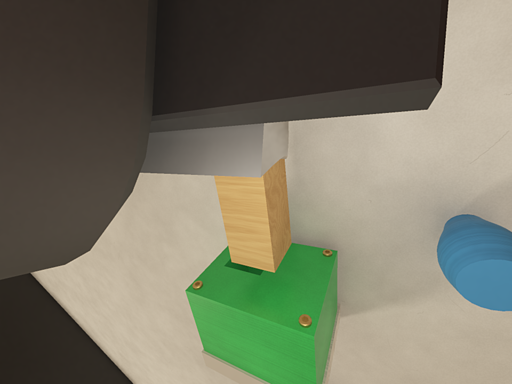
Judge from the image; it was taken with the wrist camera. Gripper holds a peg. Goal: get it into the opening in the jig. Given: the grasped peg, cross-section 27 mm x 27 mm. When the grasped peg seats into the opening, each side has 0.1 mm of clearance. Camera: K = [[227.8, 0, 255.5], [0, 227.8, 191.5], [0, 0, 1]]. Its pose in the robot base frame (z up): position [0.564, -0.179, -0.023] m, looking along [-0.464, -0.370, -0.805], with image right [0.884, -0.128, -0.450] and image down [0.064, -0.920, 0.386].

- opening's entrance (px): [251, 257]
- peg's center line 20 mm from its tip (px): [258, 223]
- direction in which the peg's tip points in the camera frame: [0.13, 0.92, 0.37]
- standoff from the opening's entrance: 15.5 mm
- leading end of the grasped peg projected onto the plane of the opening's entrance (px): [265, 272]

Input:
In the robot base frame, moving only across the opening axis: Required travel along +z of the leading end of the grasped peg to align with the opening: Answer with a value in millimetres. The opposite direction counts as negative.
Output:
-10.4

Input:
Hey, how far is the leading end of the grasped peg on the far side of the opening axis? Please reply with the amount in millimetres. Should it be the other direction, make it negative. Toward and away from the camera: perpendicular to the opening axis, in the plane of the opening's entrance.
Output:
-17.2

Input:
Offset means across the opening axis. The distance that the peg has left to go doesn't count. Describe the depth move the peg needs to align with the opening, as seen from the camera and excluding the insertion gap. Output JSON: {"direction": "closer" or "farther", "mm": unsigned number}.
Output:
{"direction": "farther", "mm": 17.2}

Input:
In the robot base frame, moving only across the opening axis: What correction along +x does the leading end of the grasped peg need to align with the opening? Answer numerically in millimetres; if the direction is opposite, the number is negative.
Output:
-15.7

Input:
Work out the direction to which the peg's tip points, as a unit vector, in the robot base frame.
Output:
[0.00, -1.00, 0.00]

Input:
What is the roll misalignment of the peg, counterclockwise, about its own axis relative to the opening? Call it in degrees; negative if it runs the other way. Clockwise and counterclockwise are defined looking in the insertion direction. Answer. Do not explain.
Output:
0

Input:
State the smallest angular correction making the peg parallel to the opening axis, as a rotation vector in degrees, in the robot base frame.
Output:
[0, 0, 0]

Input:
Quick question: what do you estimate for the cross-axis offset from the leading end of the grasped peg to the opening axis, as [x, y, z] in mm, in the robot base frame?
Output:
[-15.7, 0.0, -10.4]

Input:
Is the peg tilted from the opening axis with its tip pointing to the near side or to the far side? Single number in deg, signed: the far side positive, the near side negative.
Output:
0
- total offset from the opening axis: 18.9 mm
